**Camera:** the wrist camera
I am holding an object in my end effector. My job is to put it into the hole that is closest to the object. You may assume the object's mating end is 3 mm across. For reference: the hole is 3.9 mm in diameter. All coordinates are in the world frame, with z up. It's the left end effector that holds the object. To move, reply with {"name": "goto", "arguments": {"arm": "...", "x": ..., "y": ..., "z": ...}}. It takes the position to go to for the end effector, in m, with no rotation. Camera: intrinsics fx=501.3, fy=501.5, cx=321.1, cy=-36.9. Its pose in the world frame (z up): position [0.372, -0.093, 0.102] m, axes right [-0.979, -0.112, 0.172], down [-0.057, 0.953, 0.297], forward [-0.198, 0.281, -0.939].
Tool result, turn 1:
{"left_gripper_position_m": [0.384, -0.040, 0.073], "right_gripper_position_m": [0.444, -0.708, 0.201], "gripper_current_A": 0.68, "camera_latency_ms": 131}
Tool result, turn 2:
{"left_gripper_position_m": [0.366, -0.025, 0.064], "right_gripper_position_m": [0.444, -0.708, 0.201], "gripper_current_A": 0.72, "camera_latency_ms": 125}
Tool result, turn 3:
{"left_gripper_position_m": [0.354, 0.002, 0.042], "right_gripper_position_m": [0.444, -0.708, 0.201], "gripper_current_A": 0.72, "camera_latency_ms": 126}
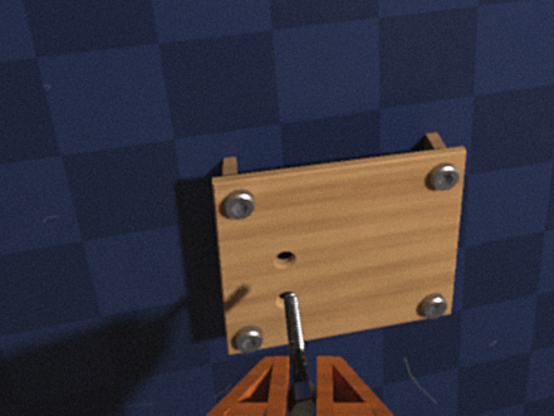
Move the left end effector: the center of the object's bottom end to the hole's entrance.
{"name": "goto", "arguments": {"arm": "left", "x": 0.354, "y": 0.005, "z": 0.030}}
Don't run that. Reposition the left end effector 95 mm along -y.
{"name": "goto", "arguments": {"arm": "left", "x": 0.354, "y": -0.093, "z": 0.042}}
